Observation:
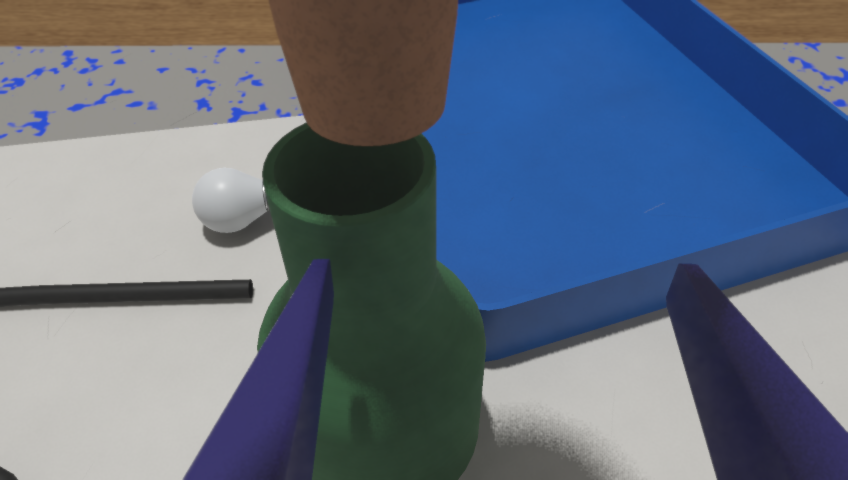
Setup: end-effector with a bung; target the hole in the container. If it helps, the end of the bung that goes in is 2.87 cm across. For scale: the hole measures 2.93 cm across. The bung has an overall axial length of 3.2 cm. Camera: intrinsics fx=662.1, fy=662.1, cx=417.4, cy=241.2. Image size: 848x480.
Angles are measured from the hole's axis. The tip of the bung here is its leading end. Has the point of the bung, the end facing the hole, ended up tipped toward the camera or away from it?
Toward the camera
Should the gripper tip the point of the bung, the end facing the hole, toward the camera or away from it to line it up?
Away from it
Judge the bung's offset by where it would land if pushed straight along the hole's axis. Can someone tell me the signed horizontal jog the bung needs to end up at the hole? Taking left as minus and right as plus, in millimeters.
-5.7 mm
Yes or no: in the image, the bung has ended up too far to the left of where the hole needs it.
No
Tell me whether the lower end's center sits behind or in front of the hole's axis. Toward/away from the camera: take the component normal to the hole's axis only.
In front
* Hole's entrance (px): (349, 162)
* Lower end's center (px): (374, 104)
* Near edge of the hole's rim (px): (353, 215)
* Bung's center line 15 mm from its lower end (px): (367, 22)
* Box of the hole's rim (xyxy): [273, 117, 424, 215]
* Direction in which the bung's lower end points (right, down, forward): [0.03, 0.72, 0.69]
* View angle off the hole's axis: 50.2°
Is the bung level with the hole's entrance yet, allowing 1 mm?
No
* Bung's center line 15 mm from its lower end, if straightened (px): (367, 25)
